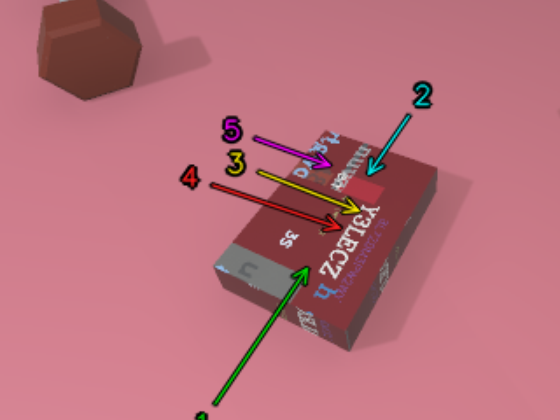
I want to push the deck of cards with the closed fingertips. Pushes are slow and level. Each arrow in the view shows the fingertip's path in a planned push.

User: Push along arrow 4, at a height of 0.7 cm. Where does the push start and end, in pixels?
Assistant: From (212, 185) to (339, 227)

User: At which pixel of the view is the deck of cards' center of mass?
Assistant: (335, 224)

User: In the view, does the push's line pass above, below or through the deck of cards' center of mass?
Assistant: Through it

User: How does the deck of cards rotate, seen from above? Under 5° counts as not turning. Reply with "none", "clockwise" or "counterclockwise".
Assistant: none
